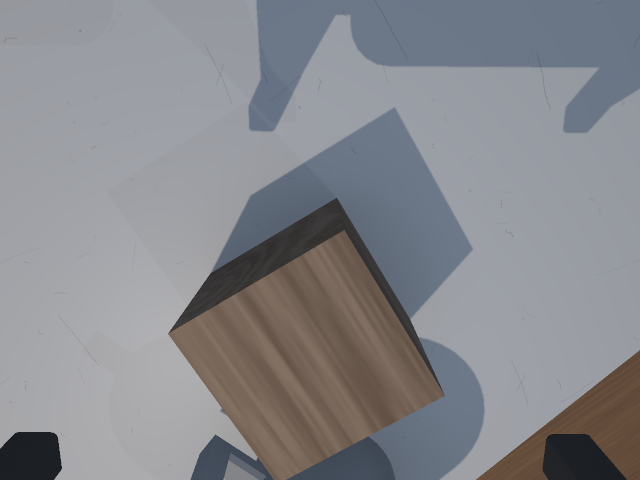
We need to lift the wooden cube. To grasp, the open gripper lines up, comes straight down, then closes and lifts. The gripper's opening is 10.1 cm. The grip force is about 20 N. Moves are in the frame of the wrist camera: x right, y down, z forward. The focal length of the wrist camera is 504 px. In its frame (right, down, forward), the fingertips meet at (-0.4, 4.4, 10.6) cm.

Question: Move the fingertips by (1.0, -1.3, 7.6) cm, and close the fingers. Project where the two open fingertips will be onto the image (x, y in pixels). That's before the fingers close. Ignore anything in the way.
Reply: (198, 328) and (478, 329)

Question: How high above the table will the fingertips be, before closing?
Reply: 4.3 cm

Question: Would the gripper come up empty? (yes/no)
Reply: yes

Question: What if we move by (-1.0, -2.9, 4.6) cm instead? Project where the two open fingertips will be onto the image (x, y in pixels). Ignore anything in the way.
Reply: (106, 291) and (443, 292)
